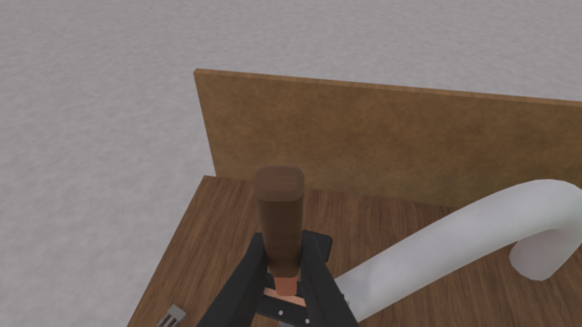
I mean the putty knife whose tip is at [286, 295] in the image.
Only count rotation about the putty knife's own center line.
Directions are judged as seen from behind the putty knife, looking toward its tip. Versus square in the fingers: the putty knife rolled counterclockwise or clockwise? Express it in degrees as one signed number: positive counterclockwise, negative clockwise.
0
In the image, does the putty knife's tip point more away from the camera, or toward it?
Away
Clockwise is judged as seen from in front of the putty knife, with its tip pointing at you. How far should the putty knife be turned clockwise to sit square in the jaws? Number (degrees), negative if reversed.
0
